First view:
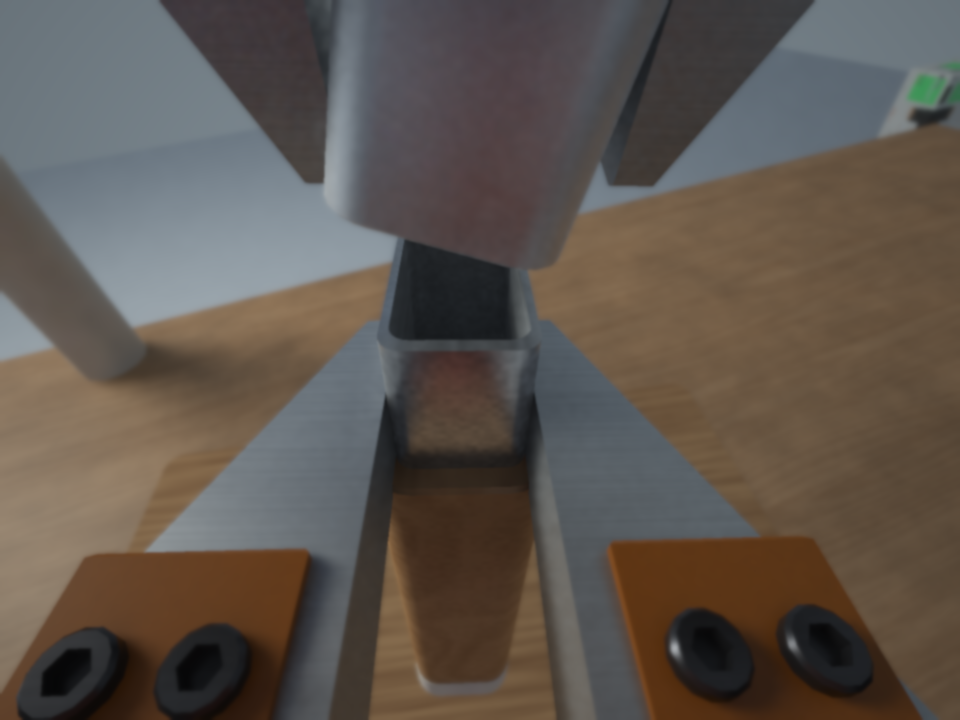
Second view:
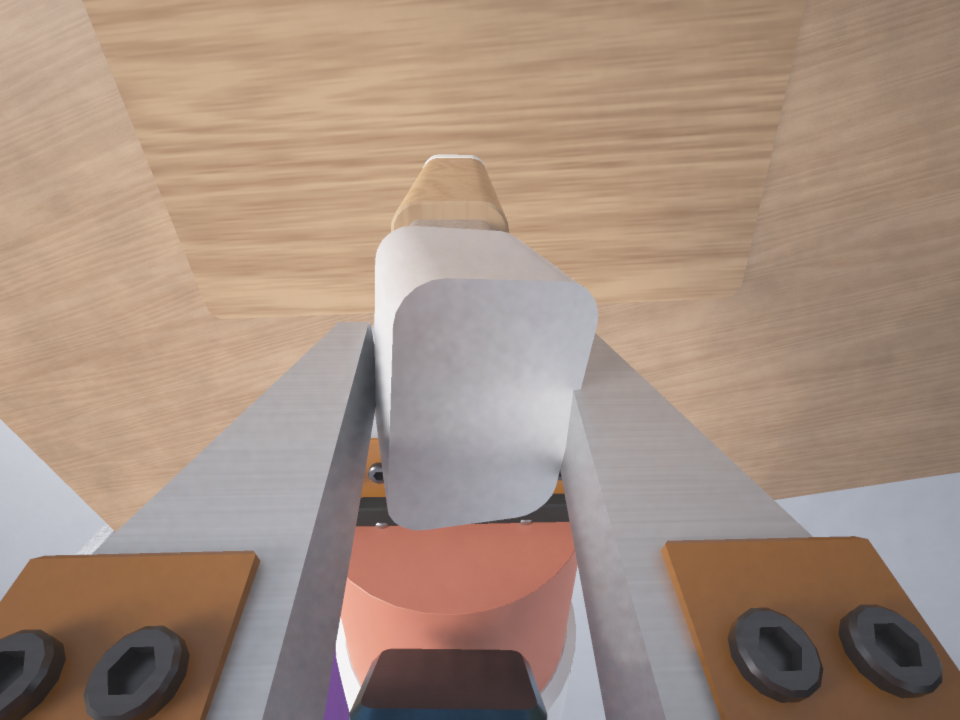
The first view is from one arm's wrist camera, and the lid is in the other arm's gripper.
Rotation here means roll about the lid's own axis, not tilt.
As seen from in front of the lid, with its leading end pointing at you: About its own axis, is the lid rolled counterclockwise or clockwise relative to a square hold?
counterclockwise

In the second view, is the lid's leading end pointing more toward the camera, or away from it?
away
